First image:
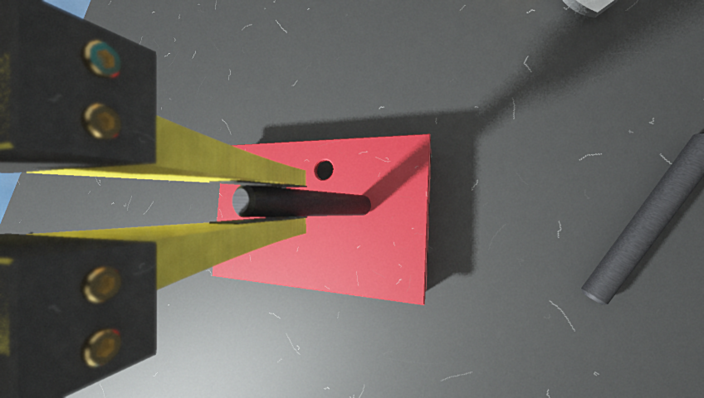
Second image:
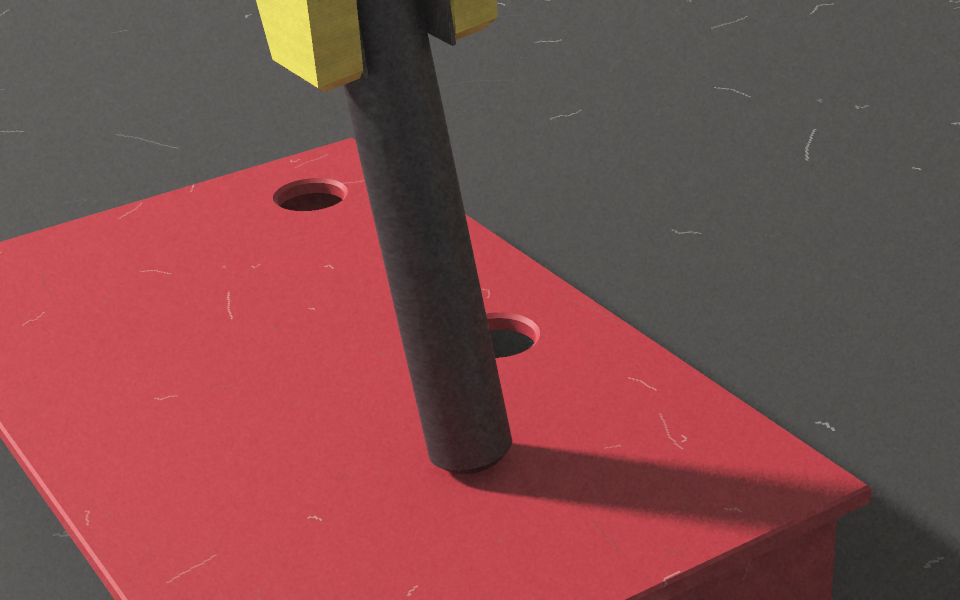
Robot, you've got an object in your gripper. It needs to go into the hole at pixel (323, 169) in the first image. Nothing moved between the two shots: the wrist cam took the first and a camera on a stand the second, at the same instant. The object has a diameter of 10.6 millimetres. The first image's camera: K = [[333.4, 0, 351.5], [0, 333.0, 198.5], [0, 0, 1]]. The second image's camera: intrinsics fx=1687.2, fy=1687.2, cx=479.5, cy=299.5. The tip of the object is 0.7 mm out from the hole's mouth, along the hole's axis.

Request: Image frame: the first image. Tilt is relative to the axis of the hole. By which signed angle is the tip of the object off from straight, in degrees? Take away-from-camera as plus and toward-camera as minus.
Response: -7.5°

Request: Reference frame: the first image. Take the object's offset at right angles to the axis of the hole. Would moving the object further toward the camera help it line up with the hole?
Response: No

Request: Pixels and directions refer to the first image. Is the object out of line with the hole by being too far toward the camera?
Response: Yes

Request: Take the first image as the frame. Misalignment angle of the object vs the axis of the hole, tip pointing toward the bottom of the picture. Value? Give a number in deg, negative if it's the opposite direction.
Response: -5.9

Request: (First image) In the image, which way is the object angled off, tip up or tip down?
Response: Tip up
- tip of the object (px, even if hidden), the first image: [363, 205]
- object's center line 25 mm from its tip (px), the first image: [336, 204]
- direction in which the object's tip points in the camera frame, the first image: [0.52, 0.03, 0.85]
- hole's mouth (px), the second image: [495, 334]
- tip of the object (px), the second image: [472, 457]
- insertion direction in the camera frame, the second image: [0.05, 0.87, 0.49]
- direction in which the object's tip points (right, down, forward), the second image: [0.19, 0.90, 0.40]
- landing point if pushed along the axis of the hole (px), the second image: [473, 462]
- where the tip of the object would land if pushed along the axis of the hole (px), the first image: [363, 205]
